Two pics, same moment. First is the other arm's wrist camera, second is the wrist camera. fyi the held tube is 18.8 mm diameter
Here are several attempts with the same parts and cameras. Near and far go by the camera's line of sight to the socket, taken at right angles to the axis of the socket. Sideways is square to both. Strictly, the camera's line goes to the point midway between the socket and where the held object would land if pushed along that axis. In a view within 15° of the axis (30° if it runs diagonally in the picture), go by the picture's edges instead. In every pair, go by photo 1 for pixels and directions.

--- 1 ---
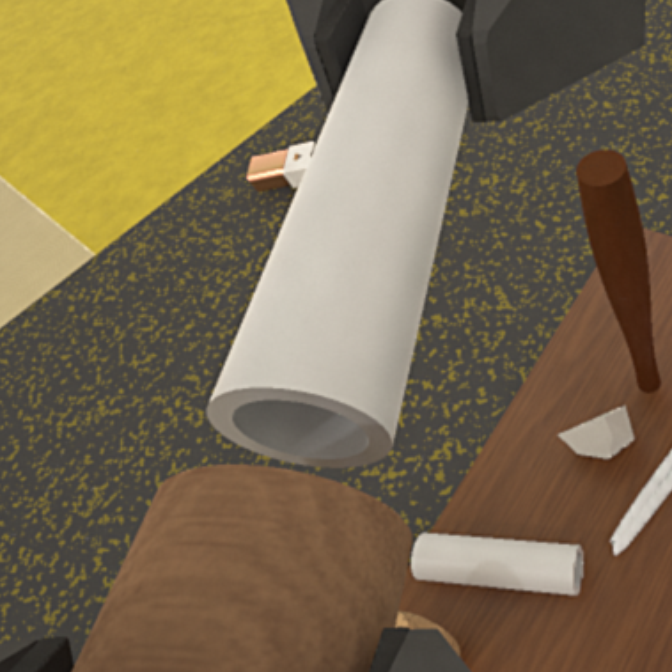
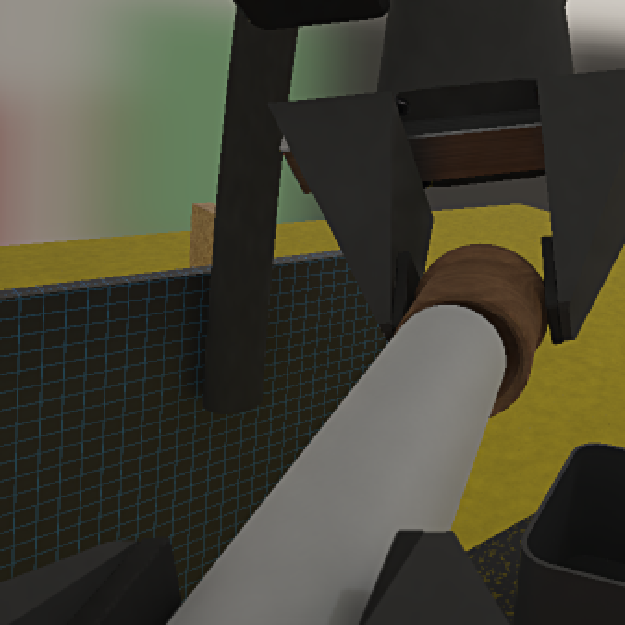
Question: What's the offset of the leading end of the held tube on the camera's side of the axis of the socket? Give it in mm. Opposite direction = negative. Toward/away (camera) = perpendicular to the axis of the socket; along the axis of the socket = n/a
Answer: 4
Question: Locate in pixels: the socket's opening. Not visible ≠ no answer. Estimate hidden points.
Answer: (290, 519)

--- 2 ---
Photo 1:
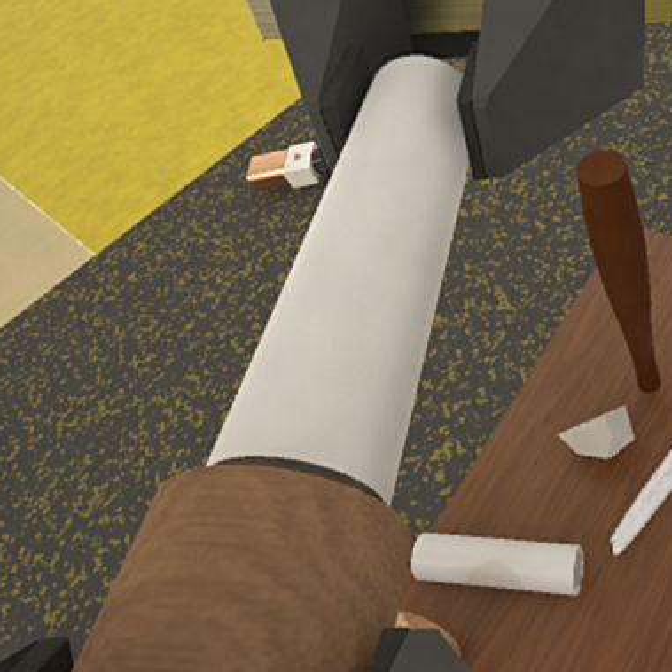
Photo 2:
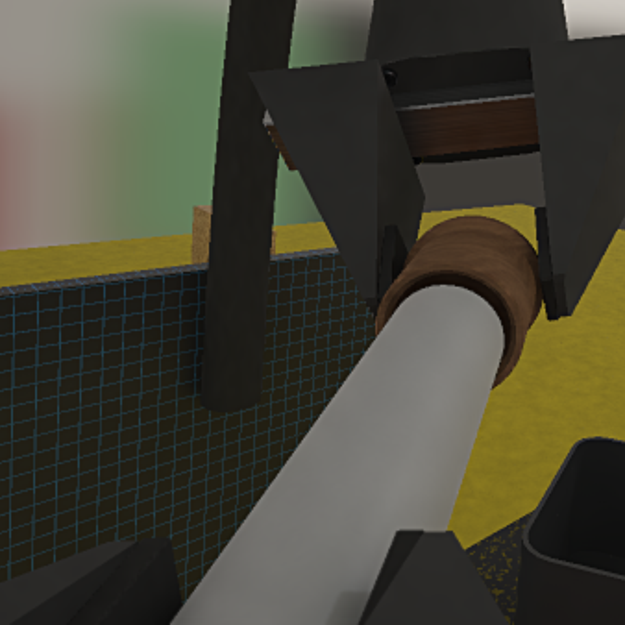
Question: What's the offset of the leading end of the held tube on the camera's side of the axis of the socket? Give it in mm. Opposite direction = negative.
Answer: 0
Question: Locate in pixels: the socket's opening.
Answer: (290, 519)

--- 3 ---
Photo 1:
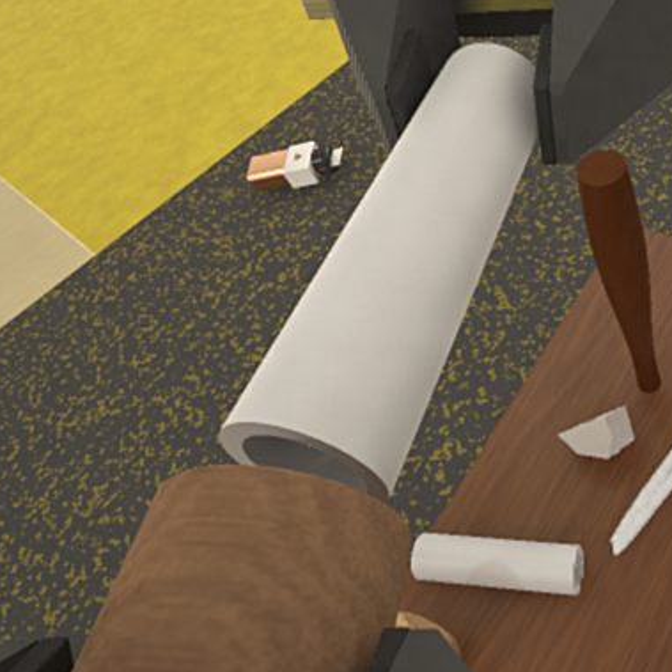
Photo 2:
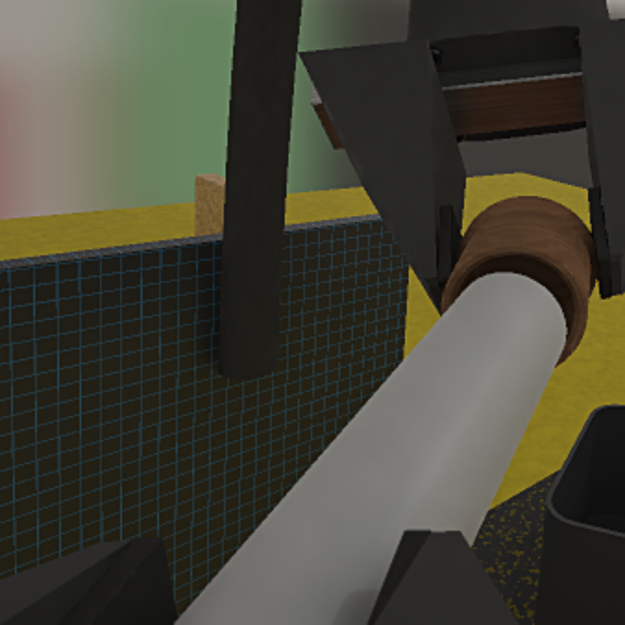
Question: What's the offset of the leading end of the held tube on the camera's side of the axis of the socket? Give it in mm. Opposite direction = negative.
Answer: 0
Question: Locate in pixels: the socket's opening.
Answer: (290, 519)

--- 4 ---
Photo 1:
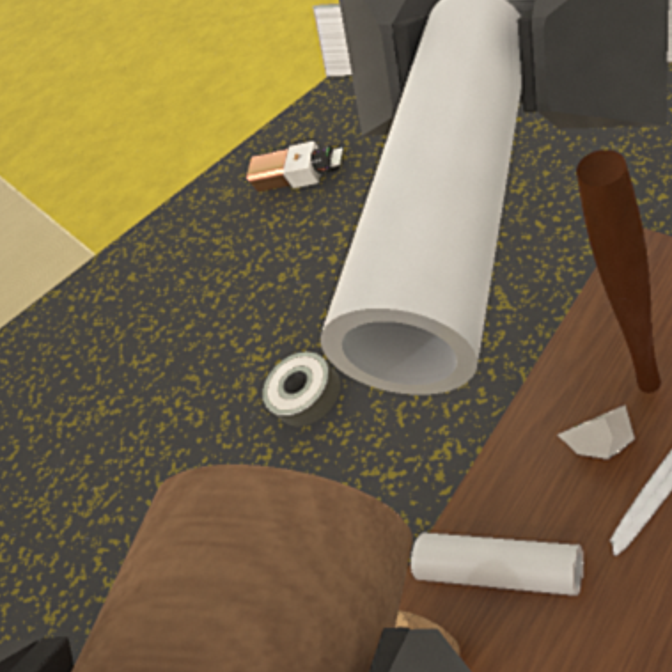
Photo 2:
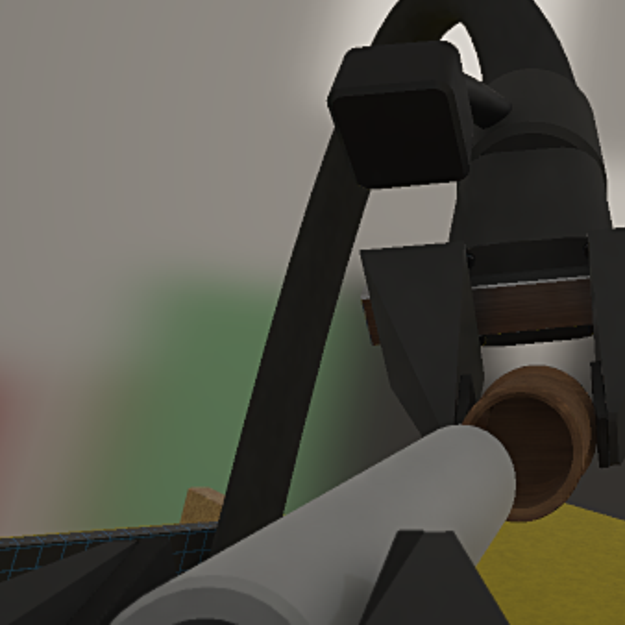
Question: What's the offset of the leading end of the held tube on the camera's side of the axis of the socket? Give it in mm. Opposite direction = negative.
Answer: 2
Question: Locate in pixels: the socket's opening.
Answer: (290, 519)

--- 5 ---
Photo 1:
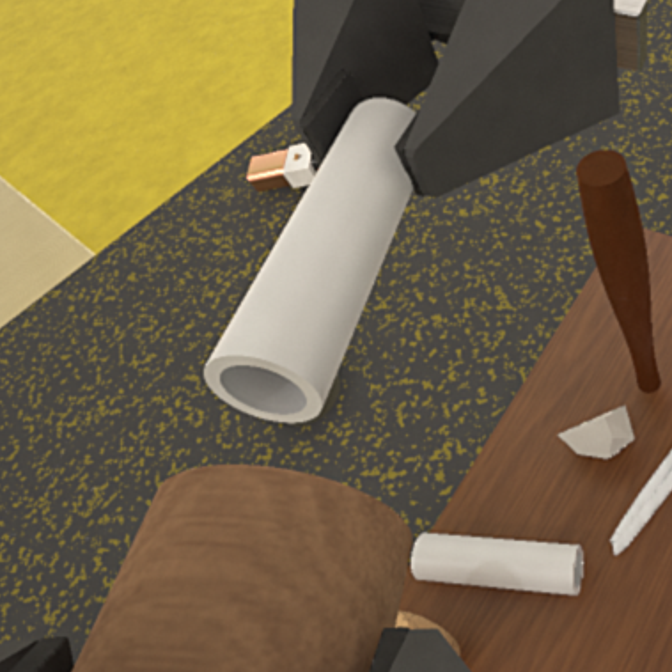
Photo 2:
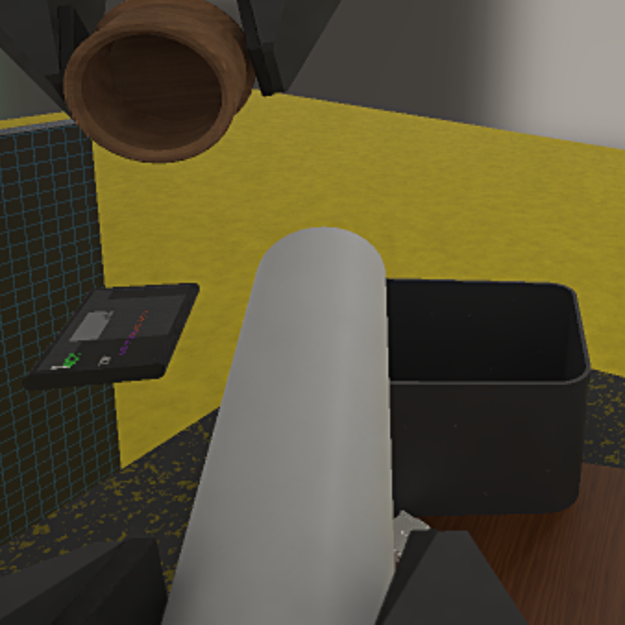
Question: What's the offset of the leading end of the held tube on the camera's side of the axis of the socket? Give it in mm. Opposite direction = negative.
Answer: -32
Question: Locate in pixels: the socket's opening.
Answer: (290, 519)
